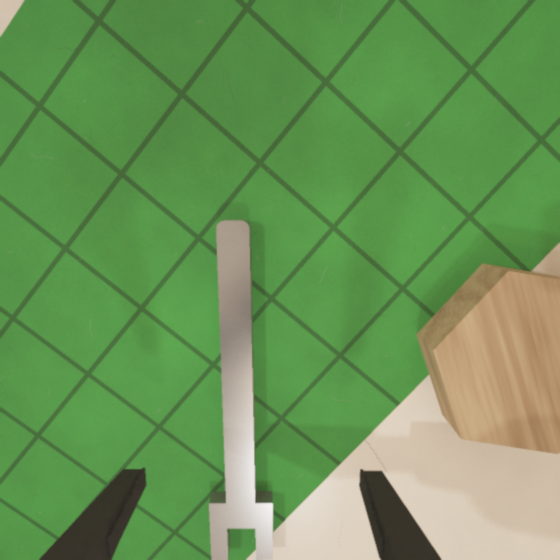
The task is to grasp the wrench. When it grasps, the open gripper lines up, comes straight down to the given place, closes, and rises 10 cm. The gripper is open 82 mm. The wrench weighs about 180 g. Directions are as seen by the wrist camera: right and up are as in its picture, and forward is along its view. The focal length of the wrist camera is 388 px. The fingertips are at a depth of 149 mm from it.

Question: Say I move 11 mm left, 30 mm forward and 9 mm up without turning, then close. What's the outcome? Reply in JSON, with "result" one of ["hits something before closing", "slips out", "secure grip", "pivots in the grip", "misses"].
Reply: {"result": "misses"}

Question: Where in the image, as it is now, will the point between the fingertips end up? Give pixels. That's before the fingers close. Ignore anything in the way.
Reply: (233, 423)

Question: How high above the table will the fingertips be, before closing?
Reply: 12 mm
